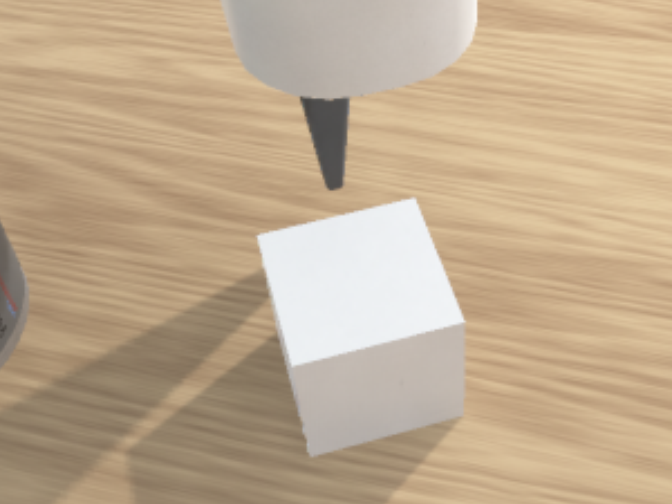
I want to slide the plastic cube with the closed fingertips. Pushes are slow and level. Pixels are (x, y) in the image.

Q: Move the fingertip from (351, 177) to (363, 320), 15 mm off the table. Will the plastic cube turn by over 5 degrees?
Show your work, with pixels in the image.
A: In the image, it goes mostly down.
The center of mass is at (362, 327). Projected to the push's height, it's at (364, 340).
The push's line passes through the center of mass.
Pushing down, through the center of mass, slides it with almost no turn.
Answer: No.
